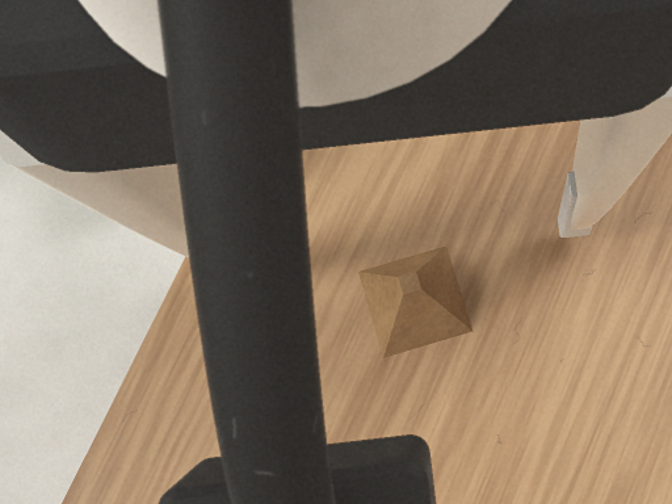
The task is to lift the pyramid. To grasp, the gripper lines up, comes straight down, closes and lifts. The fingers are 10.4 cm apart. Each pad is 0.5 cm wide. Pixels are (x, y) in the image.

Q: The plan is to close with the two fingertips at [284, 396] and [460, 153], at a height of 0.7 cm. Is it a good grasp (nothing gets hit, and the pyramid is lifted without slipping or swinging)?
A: No
